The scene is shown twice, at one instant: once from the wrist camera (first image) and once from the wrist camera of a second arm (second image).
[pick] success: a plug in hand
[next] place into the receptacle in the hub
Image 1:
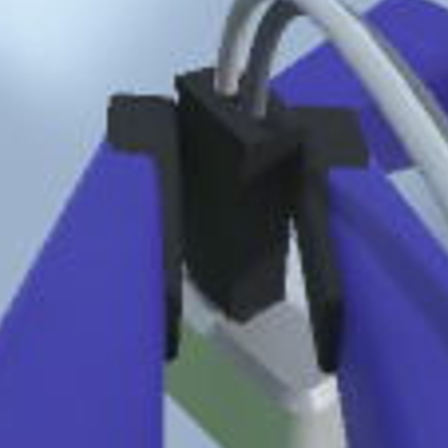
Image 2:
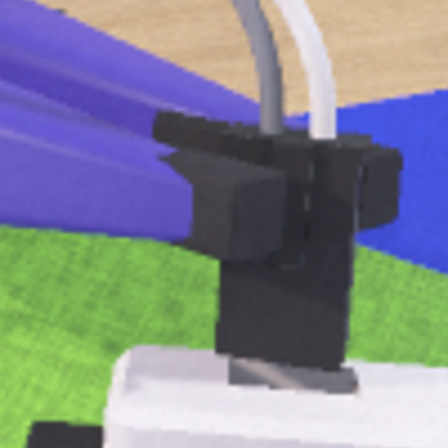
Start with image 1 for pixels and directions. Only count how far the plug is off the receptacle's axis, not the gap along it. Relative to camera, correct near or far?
Far
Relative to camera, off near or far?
Near
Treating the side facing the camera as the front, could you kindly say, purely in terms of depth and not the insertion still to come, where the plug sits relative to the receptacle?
In front of it
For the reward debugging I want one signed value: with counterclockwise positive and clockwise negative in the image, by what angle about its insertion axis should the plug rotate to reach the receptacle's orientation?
11°
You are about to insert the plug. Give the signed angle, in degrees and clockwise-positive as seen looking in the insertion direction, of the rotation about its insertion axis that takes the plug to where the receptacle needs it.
-11°
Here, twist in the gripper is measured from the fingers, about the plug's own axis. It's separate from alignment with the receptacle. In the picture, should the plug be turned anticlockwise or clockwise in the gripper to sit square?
clockwise
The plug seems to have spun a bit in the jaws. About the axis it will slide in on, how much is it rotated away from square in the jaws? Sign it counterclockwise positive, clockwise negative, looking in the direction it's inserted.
30°
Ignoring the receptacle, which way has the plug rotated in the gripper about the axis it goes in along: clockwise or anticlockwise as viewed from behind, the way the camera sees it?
anticlockwise
